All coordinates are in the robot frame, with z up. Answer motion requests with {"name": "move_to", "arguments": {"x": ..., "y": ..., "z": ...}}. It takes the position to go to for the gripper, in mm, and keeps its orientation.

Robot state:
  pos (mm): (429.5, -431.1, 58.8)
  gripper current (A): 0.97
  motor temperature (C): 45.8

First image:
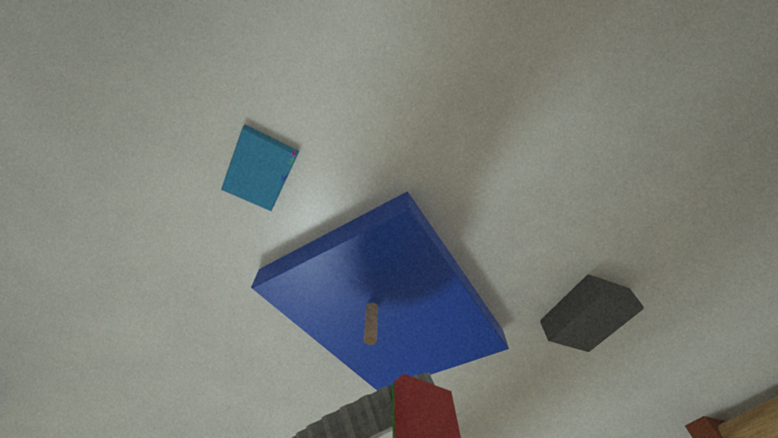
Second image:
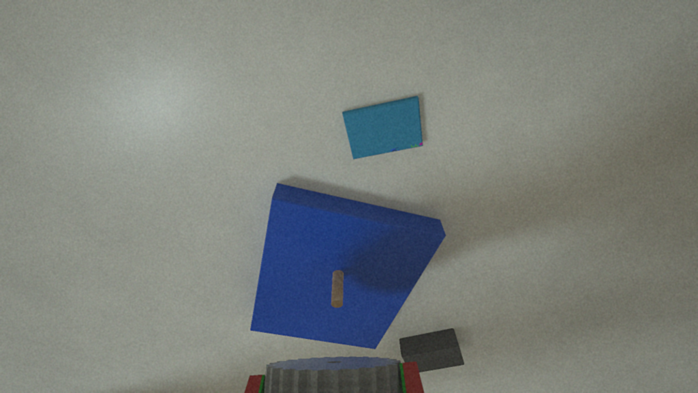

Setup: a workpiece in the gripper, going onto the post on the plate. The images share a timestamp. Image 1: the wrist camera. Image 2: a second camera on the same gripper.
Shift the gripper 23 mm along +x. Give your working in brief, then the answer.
Now at (429.5, -431.1, 58.8)
Move by (23.0, 0.0, 0.0)
x: 429.5 + 23.0 = 452.5
y: -431.1 + 0.0 = -431.1
z: 58.8 + 0.0 = 58.8
Answer: {"name": "move_to", "arguments": {"x": 452.5, "y": -431.1, "z": 58.8}}

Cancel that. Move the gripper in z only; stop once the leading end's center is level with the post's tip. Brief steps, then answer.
Now at (429.5, -431.1, 58.8)
Move by (0.0, 0.0, -25.4)
x: 429.5 + 0.0 = 429.5
y: -431.1 + 0.0 = -431.1
z: 58.8 - 25.4 = 33.4
Answer: {"name": "move_to", "arguments": {"x": 429.5, "y": -431.1, "z": 33.4}}
